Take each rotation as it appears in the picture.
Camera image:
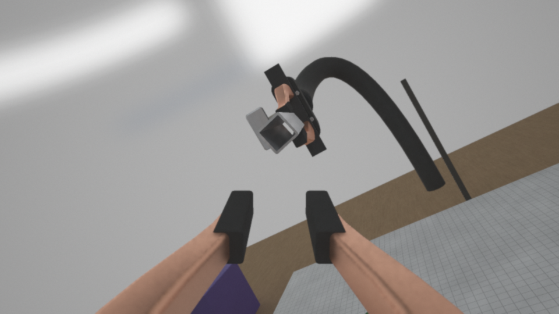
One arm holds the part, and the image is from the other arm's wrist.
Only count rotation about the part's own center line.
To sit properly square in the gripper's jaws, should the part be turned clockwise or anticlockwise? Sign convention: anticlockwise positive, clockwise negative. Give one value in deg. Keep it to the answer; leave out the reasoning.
-13
